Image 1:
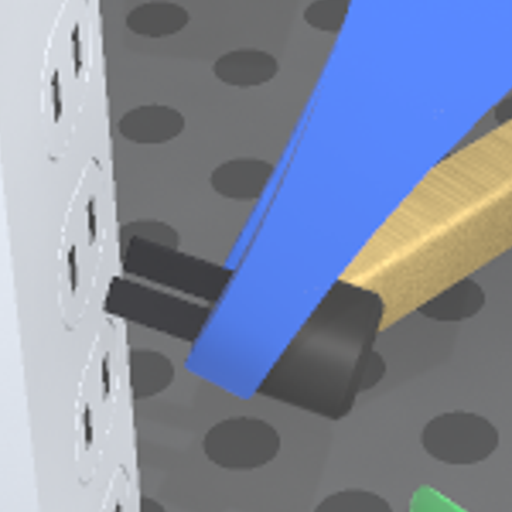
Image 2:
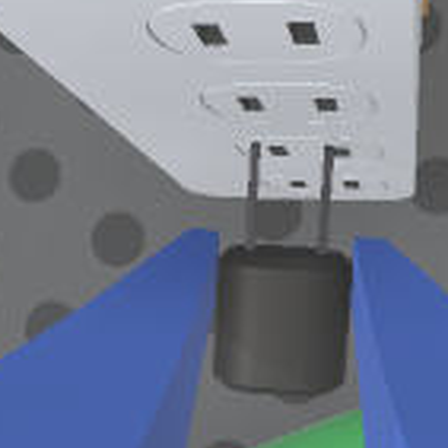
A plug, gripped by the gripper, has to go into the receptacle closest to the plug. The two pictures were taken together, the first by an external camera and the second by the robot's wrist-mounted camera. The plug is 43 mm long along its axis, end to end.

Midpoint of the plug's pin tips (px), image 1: (117, 272)
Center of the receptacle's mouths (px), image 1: (82, 244)
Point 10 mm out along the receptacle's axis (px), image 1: (142, 249)
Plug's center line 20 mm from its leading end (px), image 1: (233, 313)
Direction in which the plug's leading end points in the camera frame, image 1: [-0.94, -0.32, 0.06]
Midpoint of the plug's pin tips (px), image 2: (292, 143)
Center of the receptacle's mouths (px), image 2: (288, 104)
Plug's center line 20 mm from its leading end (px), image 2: (285, 258)
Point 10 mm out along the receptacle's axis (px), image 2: (285, 163)
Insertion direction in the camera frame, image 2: [0.06, -0.99, 0.10]
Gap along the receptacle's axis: 5 mm
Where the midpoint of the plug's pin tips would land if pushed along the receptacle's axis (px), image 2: (293, 113)
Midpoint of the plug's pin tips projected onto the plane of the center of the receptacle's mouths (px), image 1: (85, 269)
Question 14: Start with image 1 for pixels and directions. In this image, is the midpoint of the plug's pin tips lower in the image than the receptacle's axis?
Yes
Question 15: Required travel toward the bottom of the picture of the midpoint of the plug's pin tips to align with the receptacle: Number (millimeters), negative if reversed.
-4
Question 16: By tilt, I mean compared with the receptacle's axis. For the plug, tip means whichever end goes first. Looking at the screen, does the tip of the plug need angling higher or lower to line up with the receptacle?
Lower
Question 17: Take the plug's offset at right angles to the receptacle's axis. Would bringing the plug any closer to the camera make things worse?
No
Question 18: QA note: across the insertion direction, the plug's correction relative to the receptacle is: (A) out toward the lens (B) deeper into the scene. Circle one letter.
A
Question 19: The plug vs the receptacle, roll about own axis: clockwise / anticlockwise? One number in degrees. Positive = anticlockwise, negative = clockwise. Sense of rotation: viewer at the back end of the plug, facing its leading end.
-8
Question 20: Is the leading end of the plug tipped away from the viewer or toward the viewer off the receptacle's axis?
Toward
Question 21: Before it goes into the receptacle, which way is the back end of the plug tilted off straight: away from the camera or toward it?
The back end is tilted 8° away from the camera.
